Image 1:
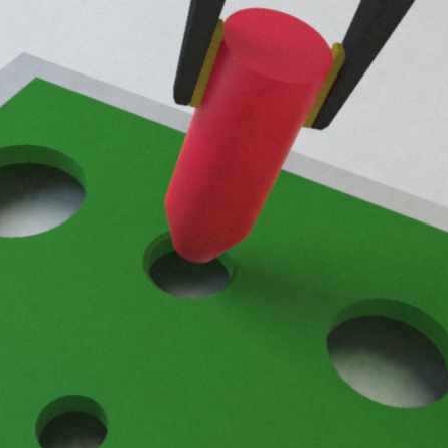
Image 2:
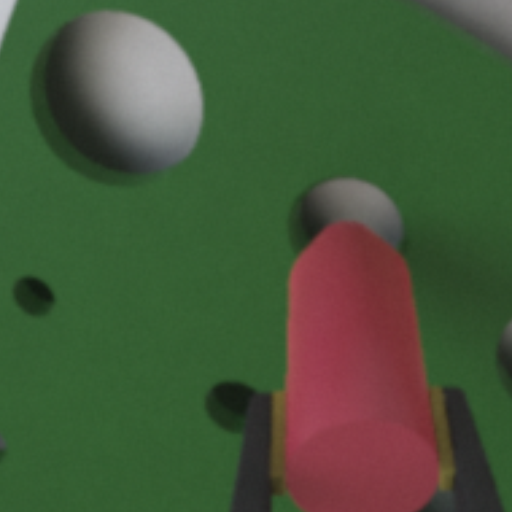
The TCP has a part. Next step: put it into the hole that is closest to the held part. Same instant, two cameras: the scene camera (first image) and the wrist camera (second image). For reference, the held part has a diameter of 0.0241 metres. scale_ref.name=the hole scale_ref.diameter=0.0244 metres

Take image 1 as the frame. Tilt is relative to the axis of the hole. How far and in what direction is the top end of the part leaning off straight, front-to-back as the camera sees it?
3.3° toward the camera

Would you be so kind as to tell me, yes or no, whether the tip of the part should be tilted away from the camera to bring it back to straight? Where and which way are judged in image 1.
No

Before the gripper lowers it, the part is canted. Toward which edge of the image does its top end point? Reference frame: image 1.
Right

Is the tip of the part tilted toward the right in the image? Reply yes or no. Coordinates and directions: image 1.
no

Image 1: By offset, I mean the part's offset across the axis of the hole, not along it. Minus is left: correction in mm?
-1.2 mm

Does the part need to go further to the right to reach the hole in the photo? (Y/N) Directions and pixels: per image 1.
N

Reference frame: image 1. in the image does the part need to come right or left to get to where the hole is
left
